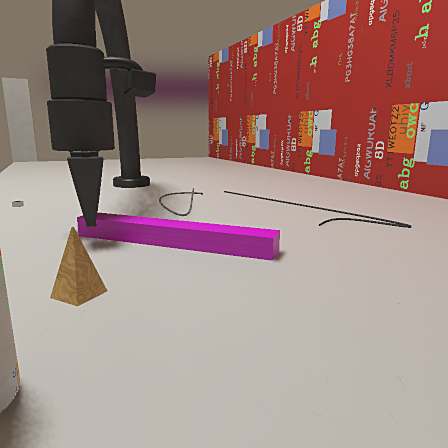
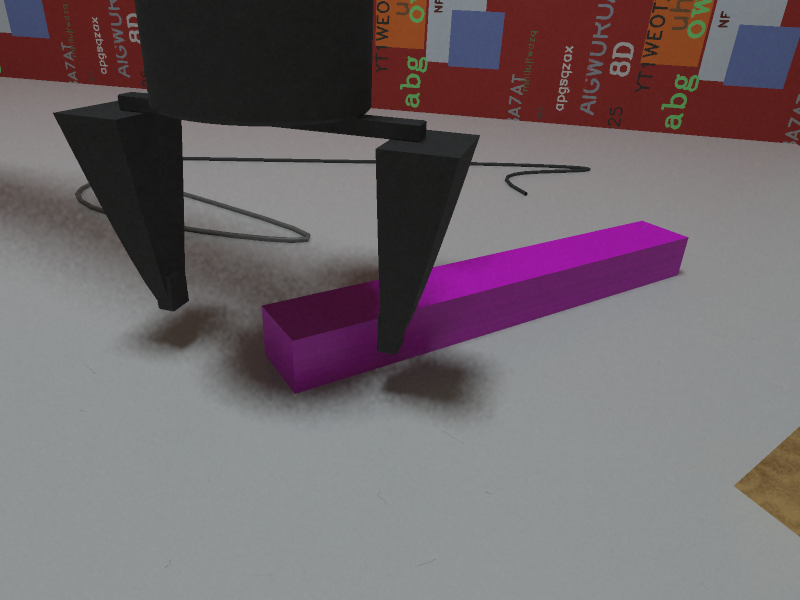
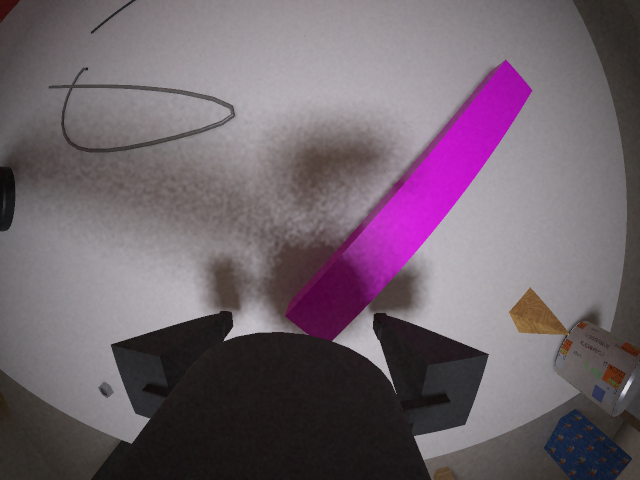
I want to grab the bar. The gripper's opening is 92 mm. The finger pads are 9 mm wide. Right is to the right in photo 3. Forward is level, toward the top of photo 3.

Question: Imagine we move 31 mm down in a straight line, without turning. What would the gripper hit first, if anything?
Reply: The table
